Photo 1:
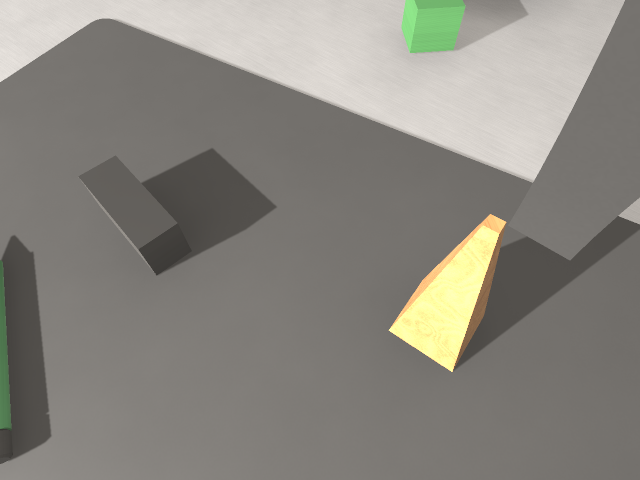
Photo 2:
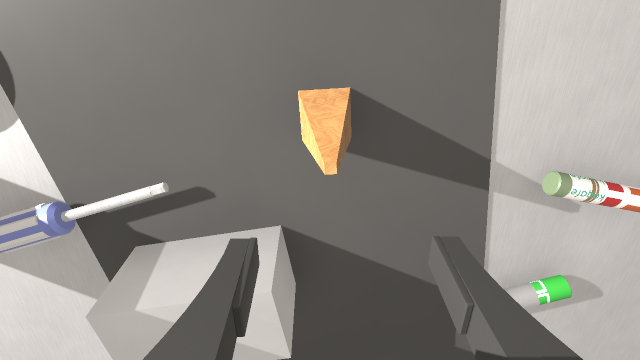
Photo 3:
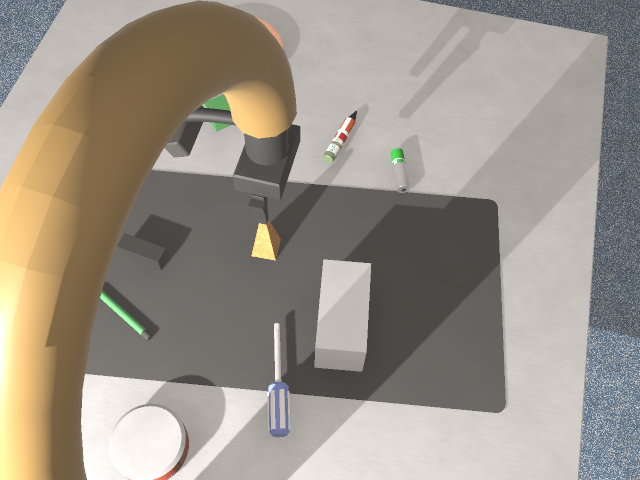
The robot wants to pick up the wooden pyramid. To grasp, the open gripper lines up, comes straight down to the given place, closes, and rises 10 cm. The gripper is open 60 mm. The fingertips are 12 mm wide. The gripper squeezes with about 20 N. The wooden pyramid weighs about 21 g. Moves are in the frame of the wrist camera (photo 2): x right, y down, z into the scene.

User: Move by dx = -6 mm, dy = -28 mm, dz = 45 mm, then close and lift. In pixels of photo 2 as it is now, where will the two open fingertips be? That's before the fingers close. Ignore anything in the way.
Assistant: (261, 173) and (388, 172)

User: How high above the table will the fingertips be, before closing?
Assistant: 74 mm

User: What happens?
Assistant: It's held firmly, and lifts cleanly.

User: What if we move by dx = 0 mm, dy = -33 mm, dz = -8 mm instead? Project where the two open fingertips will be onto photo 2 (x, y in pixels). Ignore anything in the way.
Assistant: (254, 154) and (437, 153)

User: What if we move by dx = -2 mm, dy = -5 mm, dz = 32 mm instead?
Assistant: (266, 225) and (403, 224)

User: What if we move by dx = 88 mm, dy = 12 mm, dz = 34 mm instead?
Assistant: (468, 263) and (602, 262)

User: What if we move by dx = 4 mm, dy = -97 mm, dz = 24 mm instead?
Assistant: (278, 7) and (421, 7)
